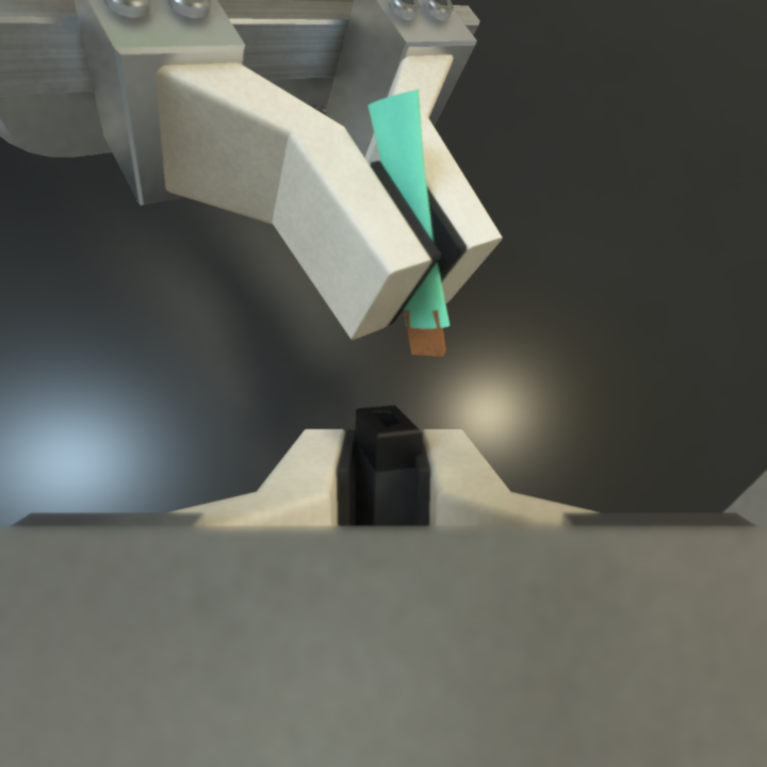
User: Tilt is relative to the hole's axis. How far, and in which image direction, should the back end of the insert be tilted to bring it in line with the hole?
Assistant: 12° to the right

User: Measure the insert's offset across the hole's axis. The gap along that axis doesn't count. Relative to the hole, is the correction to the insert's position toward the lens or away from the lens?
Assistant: Toward the lens

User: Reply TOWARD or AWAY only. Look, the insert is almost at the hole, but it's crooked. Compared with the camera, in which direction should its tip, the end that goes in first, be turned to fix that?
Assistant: TOWARD

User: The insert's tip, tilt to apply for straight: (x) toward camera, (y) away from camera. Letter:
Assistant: x

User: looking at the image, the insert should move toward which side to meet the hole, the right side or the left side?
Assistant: the left side

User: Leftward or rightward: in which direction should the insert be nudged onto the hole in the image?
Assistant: Leftward

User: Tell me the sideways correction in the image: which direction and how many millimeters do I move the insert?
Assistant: Left, 6.6 mm

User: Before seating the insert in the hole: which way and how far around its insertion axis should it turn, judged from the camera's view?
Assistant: clockwise 36°
